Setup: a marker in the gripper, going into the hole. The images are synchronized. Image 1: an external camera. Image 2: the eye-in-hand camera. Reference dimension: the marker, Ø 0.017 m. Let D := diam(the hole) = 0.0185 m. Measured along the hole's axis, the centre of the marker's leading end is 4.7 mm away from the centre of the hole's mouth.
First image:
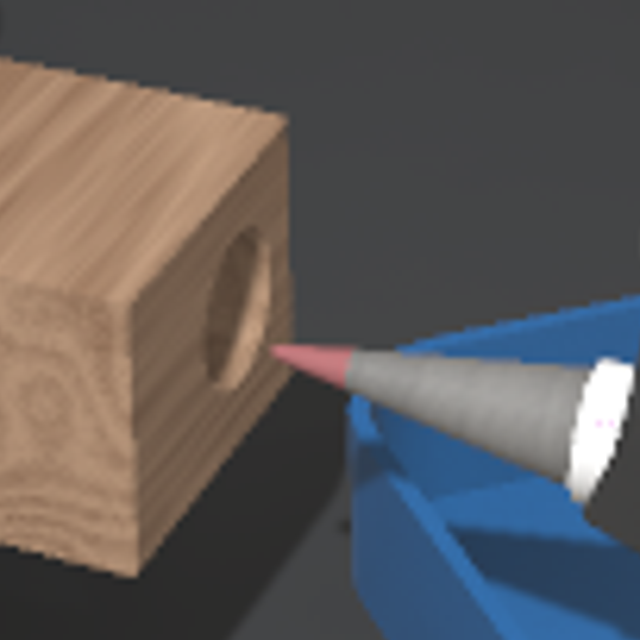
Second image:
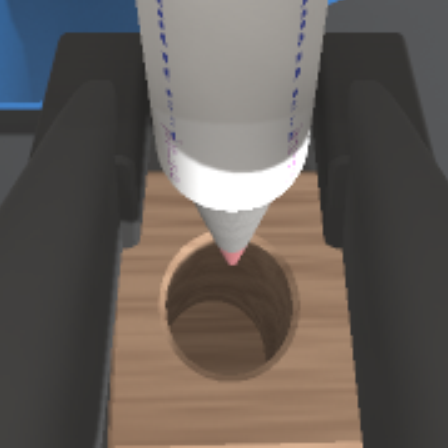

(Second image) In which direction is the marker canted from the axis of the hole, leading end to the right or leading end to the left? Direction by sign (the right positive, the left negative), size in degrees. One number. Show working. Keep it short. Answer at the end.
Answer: Leading end at [232, 258]
50 mm back along its center line: [232, 88]
If it were straight, that would be at [267, 121]
The difference has a component of 35.2 px to the left
At about 9.76 px/mm, that's 35.2 / 9.76 = 3.6 mm
Its back end leans asin(3.6 / 50) = 4° that way, so its leading end points to the right
Final answer: 4

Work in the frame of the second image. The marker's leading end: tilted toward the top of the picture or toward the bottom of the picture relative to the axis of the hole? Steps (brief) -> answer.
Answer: Leading end at [232, 258]
50 mm back along its center line: [232, 88]
If it were straight, that would be at [267, 121]
The difference has a component of 32.9 px toward the top of the picture
At about 9.32 px/mm, that's 32.9 / 9.32 = 3.5 mm
Its back end leans asin(3.5 / 50) = 4° that way, so its leading end points toward the bottom of the picture
Final answer: down

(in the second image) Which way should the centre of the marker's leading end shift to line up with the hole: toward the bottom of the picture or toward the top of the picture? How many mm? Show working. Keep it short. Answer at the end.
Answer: Leading end at [232, 258], hole at [229, 301]
Gap along the axis ≈ 4.7 mm
Pushed straight in, it lands at [229, 267]
Its miss has a component of 34.4 px toward the top of the picture
Scale that way ≈ 7.35 px/mm
Offset = 34.4 / 7.35 = 4.7 mm
Final answer: 4.7 mm down
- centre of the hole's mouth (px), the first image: [238, 309]
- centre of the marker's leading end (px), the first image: [274, 350]
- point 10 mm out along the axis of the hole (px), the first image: [314, 326]
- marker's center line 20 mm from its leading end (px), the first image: [432, 390]
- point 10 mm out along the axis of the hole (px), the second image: [234, 284]
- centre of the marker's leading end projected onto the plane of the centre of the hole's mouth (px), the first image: [238, 342]
